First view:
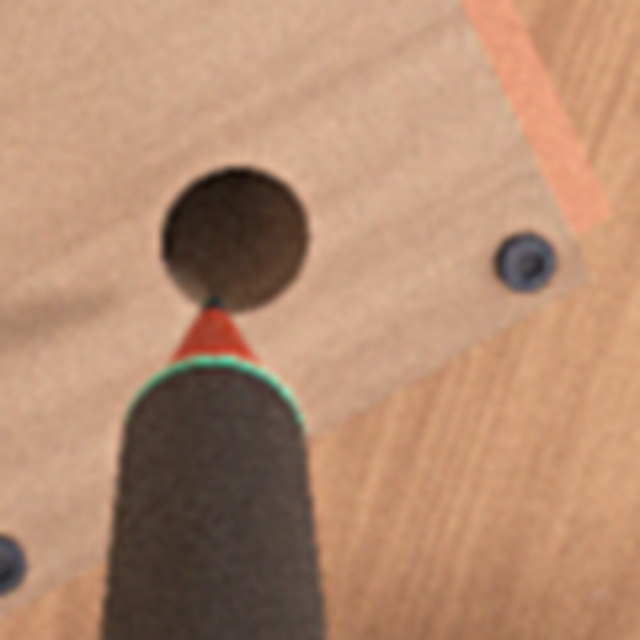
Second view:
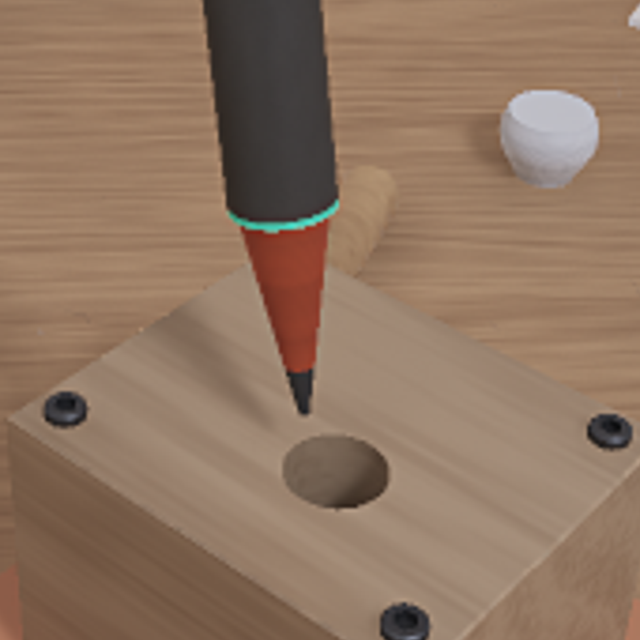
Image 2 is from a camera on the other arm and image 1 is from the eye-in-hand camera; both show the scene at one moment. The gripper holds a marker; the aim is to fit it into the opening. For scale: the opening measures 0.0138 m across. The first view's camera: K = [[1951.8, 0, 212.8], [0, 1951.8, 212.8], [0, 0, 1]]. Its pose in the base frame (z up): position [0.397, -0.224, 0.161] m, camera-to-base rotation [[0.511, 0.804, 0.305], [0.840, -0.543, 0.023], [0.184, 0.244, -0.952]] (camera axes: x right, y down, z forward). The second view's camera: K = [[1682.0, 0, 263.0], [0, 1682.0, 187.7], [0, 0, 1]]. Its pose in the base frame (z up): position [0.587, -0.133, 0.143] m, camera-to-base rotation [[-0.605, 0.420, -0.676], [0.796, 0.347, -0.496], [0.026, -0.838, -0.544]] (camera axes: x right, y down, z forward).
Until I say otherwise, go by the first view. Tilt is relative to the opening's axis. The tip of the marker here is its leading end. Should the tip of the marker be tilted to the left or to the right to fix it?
The tip should be tilted to the left.

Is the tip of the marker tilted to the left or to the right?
The tip is tilted to the right.

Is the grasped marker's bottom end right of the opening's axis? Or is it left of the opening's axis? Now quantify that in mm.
Left, 3.4 mm

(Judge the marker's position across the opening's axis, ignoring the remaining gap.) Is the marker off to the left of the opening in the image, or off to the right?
It's off to the left.

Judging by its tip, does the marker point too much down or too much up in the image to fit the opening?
up

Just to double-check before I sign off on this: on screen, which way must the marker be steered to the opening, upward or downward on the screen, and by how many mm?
Upward, 3.2 mm

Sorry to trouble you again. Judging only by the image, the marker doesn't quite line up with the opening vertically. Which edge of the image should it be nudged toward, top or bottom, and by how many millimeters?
Top, 3.2 mm
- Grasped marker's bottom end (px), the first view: [213, 302]
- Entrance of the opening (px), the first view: [235, 240]
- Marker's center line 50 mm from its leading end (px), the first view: [213, 590]
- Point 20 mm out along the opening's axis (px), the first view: [284, 306]
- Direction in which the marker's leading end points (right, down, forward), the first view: [0.00, -0.31, 0.95]
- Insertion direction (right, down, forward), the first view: [-0.18, -0.24, 0.95]
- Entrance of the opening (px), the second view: [335, 470]
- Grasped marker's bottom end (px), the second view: [304, 413]
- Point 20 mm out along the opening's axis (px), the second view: [344, 346]
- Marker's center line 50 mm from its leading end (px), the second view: [265, 34]
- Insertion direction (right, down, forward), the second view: [-0.03, 0.84, 0.54]
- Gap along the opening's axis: 7.7 mm
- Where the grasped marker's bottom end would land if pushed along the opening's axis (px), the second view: [302, 459]
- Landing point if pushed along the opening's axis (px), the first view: [197, 277]
